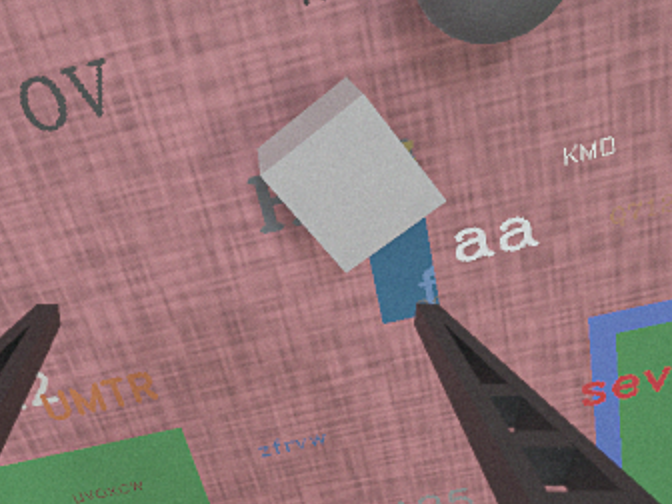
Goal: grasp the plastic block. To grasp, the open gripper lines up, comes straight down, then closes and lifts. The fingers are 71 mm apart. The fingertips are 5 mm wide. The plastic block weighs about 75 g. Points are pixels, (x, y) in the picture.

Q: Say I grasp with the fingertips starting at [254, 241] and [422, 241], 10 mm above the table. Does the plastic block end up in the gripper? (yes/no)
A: no
